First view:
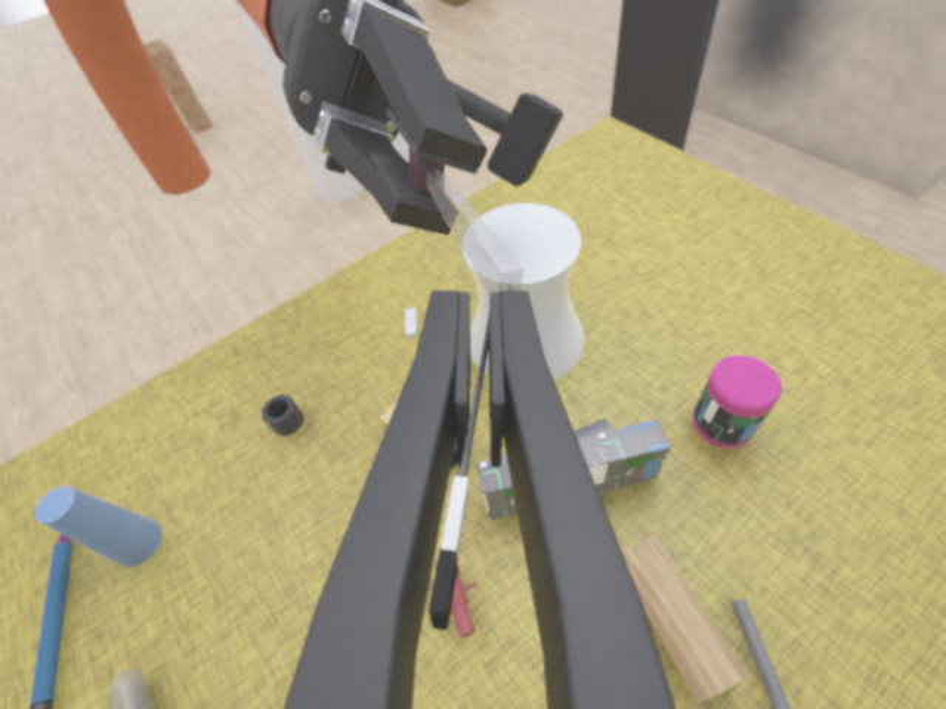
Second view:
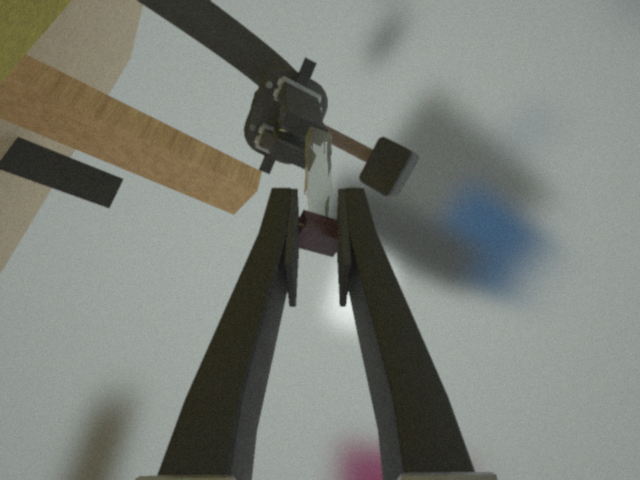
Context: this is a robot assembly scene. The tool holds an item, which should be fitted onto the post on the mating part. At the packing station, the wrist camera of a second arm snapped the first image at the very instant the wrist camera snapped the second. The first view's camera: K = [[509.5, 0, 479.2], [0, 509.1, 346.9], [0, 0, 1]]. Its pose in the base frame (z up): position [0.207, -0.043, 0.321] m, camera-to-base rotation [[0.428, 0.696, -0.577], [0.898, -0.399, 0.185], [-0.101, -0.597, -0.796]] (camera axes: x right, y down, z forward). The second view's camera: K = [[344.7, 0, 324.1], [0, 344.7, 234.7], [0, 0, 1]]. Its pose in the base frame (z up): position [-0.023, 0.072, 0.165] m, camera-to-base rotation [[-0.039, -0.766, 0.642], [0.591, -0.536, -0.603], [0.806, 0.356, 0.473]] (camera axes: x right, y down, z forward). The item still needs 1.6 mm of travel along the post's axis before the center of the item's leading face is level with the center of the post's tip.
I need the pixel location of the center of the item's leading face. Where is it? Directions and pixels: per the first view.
(510, 288)

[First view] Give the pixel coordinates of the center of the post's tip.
(491, 316)

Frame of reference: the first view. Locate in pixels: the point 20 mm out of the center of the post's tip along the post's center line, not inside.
(498, 272)

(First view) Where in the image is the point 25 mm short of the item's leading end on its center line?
(473, 236)

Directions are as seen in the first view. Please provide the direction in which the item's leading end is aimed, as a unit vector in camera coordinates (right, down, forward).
[0.39, 0.67, -0.63]

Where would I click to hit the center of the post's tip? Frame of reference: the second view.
(298, 136)

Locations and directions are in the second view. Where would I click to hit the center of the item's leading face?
(318, 135)

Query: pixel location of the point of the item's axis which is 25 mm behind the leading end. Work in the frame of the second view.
(318, 164)

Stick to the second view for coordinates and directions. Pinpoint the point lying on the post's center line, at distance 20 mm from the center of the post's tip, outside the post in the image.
(305, 138)

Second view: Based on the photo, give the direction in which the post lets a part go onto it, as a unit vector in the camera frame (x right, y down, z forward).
[-0.21, -0.30, 0.93]

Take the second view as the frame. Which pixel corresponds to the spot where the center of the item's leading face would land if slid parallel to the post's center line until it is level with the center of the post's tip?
(317, 135)

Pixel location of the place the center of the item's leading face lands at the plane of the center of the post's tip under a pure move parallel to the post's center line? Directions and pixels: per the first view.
(509, 292)

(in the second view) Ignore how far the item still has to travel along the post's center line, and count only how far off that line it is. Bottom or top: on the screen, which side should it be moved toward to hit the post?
bottom

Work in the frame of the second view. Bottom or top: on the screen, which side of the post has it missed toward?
top

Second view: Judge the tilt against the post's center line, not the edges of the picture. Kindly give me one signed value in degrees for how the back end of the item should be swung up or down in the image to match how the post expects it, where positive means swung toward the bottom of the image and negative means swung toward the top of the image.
-28°

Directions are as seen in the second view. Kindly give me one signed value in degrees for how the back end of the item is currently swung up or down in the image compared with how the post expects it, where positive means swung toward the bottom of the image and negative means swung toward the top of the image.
+28°

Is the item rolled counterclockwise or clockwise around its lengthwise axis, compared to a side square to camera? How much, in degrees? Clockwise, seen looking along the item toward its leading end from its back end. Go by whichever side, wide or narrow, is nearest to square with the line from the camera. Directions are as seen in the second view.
22° clockwise

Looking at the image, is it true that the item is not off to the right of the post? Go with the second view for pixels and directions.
No

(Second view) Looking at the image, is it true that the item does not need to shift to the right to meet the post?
Yes

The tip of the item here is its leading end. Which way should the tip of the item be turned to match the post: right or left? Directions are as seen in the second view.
Left

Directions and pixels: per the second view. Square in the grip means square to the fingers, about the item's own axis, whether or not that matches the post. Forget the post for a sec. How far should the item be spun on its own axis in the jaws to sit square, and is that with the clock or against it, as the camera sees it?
22 degrees against the clock

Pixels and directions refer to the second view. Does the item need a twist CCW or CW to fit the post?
It needs a 5° twist CW.
